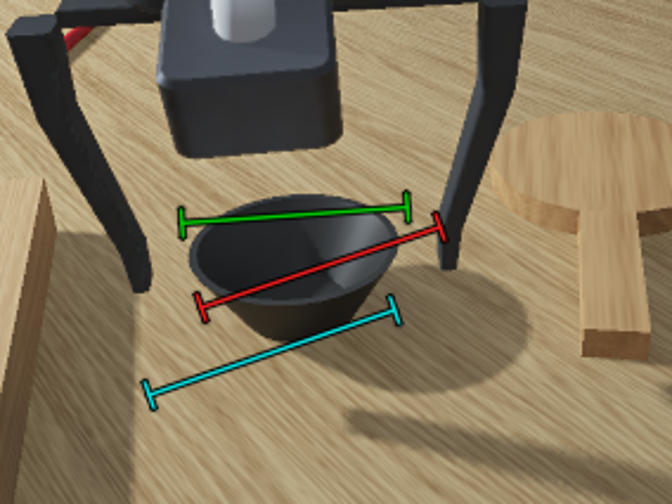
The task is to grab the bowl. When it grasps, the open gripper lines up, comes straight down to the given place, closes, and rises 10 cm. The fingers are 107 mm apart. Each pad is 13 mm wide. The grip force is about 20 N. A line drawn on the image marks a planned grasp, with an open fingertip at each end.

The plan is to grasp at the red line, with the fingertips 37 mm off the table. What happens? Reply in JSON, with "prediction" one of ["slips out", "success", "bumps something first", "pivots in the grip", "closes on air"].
{"prediction": "closes on air"}
